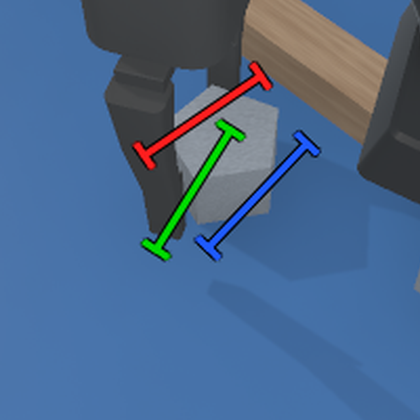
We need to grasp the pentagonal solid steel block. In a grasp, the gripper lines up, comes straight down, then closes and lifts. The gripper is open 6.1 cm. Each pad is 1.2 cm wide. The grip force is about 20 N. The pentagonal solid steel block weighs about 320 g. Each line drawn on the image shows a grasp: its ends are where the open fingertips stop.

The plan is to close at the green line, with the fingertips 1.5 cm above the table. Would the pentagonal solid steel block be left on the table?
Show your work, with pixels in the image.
Open fingertips: (156, 249) and (230, 130)
Way in: a finger hits the pentagonal solid steel block at (217, 100).
Answer: Yes.
